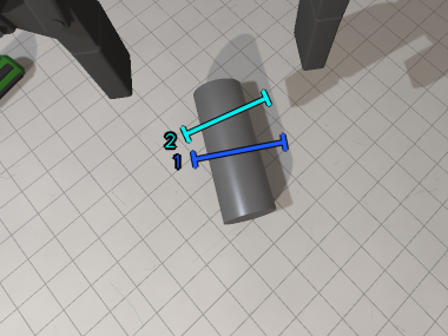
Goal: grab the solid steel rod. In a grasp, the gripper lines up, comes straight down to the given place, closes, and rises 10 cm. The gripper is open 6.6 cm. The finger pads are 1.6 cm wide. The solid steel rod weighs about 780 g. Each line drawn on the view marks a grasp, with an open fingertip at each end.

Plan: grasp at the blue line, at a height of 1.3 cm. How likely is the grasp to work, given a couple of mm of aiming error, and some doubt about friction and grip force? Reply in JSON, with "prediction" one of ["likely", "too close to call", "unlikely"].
{"prediction": "likely"}
